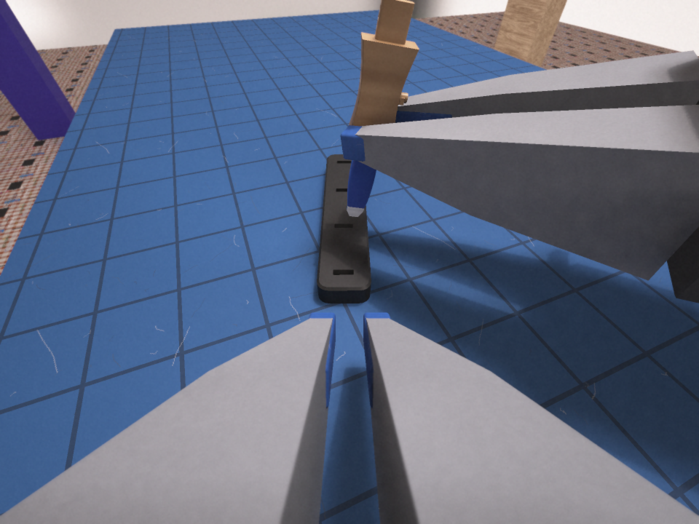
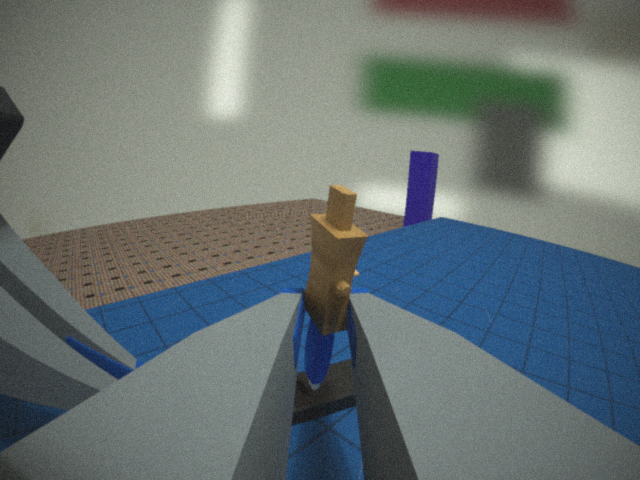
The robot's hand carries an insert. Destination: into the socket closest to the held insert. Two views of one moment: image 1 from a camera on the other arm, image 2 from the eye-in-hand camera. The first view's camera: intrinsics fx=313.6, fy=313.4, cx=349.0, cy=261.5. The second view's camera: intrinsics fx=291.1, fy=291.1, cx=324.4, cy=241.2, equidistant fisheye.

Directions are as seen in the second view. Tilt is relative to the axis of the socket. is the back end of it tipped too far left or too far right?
right

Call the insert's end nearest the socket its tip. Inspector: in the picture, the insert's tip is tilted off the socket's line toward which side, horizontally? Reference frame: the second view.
Left

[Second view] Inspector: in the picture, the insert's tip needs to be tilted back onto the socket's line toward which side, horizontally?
Right

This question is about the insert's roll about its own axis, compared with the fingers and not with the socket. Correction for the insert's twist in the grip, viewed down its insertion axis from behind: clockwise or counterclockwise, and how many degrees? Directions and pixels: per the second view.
Clockwise 25.2°

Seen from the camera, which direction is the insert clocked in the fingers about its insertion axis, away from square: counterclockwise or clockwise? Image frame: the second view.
counterclockwise

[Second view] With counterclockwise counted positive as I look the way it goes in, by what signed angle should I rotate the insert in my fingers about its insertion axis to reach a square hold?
-25.2°

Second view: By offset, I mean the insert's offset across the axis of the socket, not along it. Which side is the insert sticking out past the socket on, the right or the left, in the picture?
right

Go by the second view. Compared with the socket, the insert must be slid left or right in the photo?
Left

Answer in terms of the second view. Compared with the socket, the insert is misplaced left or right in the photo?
Right

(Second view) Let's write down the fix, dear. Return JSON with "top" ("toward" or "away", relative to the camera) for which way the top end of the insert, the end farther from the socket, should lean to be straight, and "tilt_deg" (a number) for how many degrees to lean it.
{"top": "away", "tilt_deg": 7.7}

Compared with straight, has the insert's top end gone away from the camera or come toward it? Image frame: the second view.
Toward

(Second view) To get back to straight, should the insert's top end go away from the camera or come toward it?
Away

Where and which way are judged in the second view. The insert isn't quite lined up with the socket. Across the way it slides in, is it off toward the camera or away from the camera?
toward

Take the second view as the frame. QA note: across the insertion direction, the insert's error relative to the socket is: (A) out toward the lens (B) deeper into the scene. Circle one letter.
A

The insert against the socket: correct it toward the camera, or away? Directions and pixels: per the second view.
away
